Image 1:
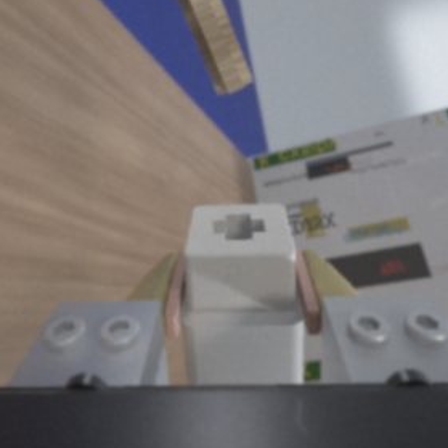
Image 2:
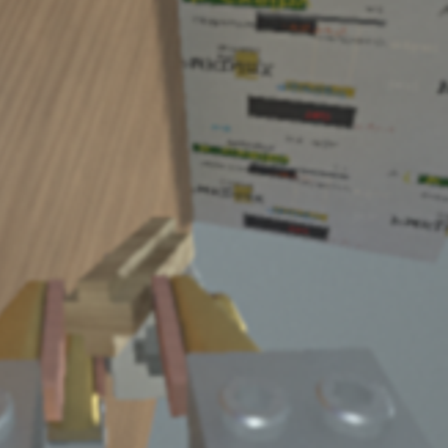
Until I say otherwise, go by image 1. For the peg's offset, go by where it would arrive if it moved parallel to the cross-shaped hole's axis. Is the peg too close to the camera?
No.

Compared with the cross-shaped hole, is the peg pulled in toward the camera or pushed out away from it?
Pushed out

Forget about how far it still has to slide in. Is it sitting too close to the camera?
No

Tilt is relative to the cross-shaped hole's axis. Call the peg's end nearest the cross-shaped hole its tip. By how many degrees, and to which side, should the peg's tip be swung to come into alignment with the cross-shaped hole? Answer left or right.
20.0 degrees, left

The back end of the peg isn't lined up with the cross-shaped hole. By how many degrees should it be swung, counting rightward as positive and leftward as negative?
+20.0°
